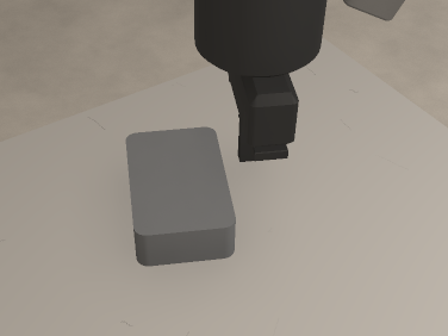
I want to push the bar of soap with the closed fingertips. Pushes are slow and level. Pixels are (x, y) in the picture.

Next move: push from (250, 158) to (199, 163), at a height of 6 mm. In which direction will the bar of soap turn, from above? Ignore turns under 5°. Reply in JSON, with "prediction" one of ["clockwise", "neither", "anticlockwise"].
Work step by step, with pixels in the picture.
In the picture, it goes mostly left.
The center of mass is at (178, 192). Projected to the push's height, it's at (178, 199).
The push's line passes above the center of mass.
Pushing left, above the center of mass, turns it counterclockwise.
Answer: {"prediction": "anticlockwise"}
